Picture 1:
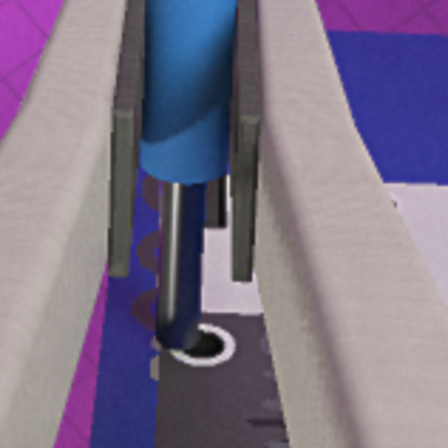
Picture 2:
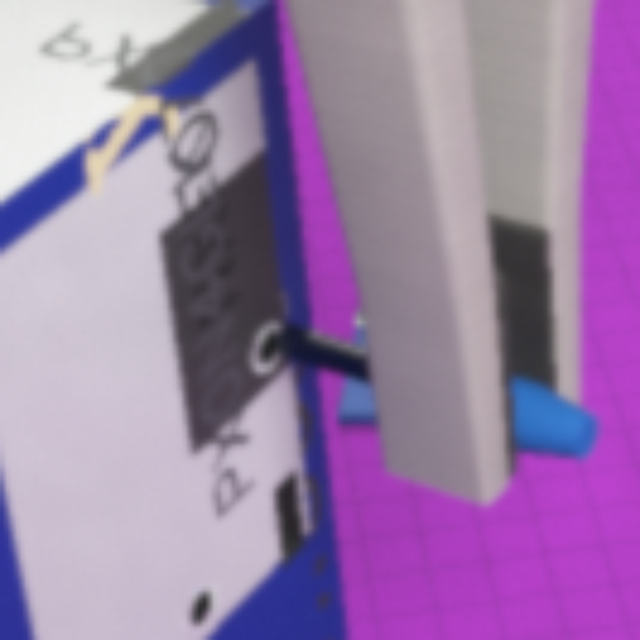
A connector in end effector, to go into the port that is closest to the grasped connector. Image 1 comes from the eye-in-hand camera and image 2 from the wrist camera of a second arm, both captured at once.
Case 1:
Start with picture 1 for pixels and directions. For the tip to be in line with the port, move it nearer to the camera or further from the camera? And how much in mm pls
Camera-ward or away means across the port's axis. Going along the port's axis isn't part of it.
0.1 mm further
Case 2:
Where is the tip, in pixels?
[177, 342]
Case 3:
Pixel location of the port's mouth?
[201, 344]
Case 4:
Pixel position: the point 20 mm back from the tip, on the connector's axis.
[185, 140]
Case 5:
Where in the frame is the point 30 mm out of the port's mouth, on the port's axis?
[214, 36]
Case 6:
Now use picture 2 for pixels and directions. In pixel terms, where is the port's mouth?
[268, 348]
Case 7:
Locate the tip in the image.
[280, 338]
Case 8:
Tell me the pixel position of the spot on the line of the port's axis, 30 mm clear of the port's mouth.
[493, 421]
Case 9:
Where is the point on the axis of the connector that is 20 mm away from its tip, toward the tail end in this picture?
[427, 385]
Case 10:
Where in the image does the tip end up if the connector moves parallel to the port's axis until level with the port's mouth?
[278, 337]
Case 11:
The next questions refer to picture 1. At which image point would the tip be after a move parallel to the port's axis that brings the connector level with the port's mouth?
[177, 344]
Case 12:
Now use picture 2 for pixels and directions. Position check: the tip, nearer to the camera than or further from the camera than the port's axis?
further
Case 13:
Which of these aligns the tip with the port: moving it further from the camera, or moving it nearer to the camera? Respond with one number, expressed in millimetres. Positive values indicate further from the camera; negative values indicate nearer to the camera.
-1.6
